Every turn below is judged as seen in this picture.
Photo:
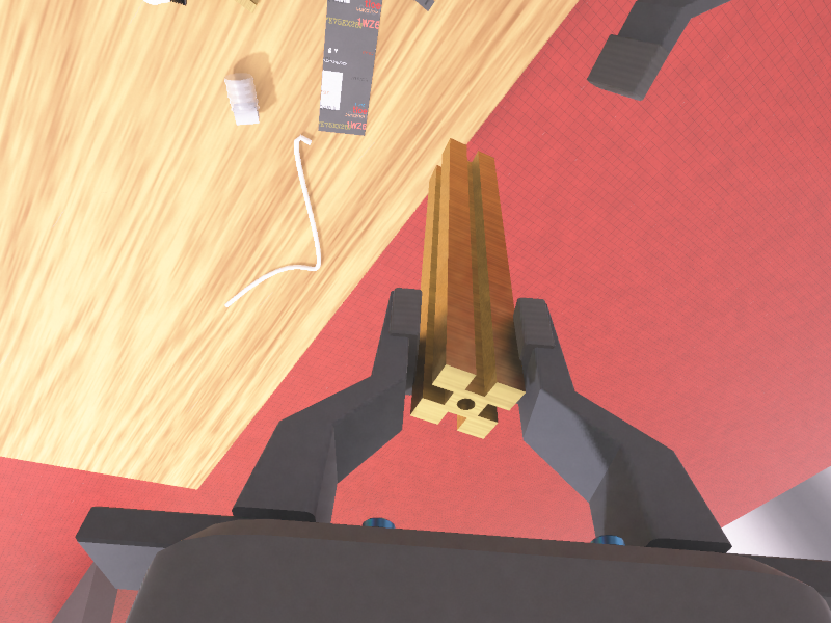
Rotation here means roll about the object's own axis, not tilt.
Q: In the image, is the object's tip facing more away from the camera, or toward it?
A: Away
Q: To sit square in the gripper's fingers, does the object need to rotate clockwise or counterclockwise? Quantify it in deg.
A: Counterclockwise, 20°
